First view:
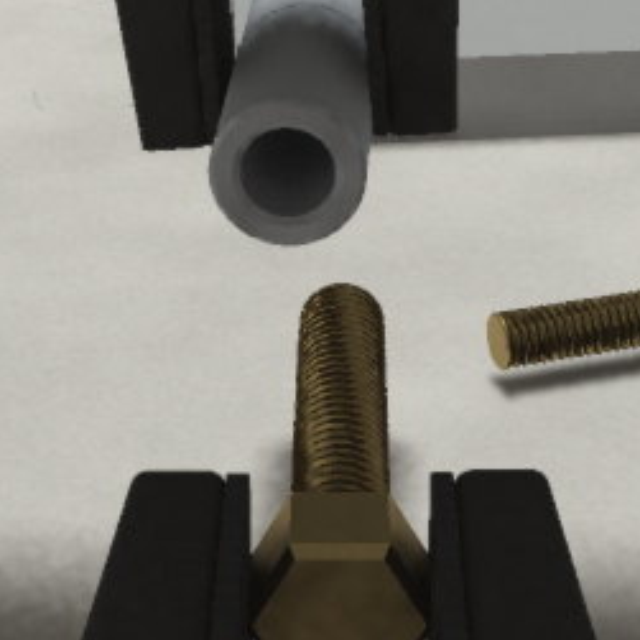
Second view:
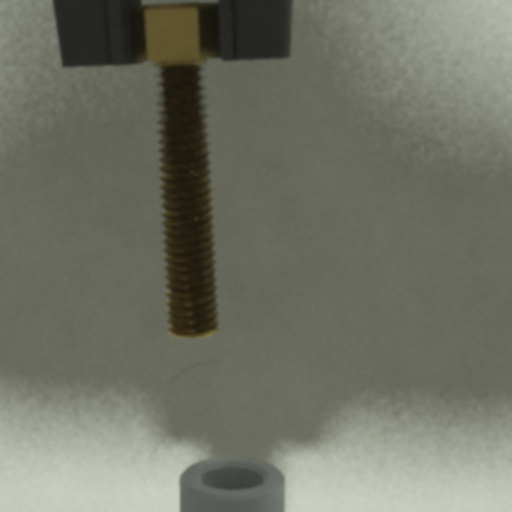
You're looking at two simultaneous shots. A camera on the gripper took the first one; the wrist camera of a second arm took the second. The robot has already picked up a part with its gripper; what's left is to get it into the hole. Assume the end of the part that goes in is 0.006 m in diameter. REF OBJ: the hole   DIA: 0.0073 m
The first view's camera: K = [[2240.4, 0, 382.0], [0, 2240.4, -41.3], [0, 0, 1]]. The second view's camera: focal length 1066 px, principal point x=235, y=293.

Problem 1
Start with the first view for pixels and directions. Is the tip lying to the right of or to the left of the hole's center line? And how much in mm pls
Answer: 5.4 mm right

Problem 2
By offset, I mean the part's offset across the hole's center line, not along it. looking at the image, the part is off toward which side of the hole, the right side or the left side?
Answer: the right side

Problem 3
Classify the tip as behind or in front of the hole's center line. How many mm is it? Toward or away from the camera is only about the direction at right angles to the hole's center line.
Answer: 3.4 mm behind

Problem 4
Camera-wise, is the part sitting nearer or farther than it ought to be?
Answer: farther

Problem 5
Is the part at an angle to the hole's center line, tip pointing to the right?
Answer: No

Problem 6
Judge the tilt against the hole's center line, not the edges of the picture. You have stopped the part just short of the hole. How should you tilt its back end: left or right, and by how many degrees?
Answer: Left, 3°
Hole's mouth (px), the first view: x=287, y=175
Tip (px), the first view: x=341, y=319
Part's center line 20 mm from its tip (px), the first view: x=340, y=471
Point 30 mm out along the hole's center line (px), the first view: x=252, y=365
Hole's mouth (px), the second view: x=232, y=475
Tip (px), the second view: x=193, y=332
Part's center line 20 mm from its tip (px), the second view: x=184, y=155
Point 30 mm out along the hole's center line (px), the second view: x=233, y=210
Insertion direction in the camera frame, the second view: [-0.01, 0.97, 0.23]
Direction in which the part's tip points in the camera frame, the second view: [0.04, 0.97, 0.22]
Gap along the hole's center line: 15.4 mm
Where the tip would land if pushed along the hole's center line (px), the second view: x=193, y=459
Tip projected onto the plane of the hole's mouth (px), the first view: x=351, y=227

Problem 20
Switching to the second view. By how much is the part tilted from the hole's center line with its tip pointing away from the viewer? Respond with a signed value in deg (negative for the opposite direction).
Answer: 0
